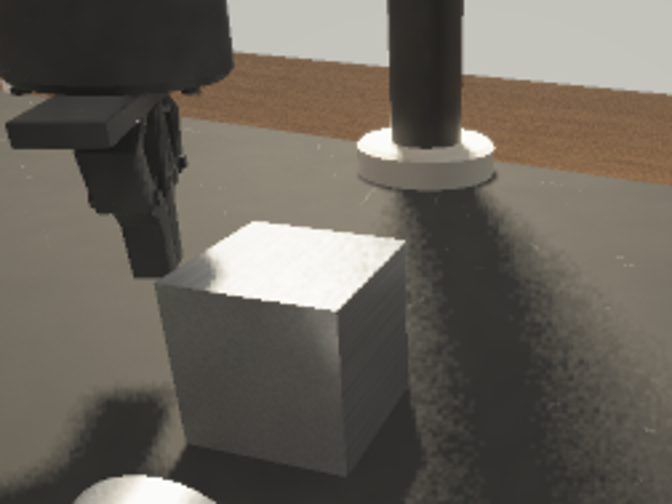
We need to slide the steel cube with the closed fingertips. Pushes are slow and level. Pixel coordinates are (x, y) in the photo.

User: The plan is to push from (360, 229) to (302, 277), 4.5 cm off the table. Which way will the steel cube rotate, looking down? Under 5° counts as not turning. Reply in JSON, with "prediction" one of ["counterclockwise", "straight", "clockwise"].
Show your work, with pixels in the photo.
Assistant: In the photo, it goes mostly left.
The center of mass is at (297, 341). Projected to the push's height, it's at (292, 286).
The push's line passes through the center of mass.
Pushing left, through the center of mass, slides it with almost no turn.
Answer: {"prediction": "straight"}
